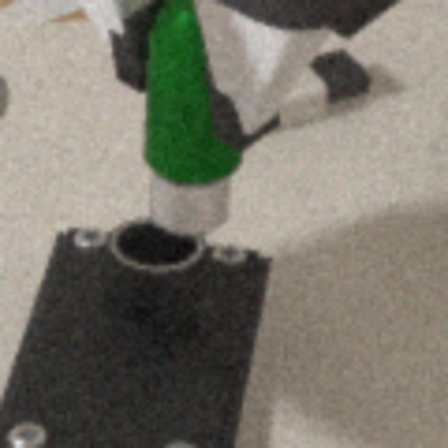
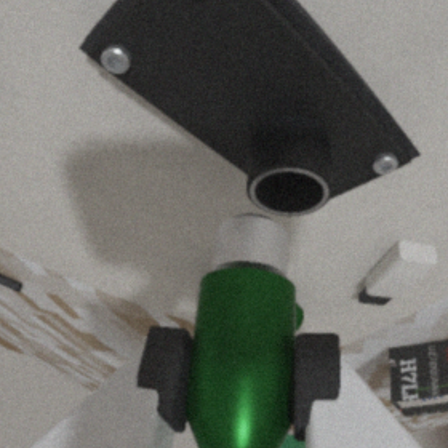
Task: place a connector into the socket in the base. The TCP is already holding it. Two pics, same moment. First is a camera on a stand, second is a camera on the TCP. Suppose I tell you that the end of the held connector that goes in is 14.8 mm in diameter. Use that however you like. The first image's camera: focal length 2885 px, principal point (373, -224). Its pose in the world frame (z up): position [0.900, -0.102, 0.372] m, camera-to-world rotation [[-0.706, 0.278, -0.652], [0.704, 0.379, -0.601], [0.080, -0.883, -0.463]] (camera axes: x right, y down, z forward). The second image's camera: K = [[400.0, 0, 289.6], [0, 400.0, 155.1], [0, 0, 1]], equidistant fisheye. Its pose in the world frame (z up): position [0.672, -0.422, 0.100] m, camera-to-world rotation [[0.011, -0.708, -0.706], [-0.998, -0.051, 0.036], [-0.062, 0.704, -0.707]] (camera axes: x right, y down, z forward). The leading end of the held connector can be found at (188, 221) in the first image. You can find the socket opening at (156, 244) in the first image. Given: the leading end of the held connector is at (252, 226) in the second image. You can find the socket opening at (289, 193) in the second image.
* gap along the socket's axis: 8 mm
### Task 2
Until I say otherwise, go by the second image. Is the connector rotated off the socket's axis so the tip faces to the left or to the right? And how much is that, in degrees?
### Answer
0°
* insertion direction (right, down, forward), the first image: [-0.09, 0.91, 0.40]
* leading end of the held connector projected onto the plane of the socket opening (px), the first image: (185, 260)
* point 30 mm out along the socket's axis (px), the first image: (165, 103)
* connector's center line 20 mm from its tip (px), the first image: (194, 127)
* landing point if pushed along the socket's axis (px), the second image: (255, 194)
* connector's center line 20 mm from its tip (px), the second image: (245, 317)
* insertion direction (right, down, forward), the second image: [0.02, -0.74, 0.67]
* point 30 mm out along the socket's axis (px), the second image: (286, 326)
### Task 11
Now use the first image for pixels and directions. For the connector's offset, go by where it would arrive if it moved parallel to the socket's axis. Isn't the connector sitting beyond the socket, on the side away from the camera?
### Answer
No
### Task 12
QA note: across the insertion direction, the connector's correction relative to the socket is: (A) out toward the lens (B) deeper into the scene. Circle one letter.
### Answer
B
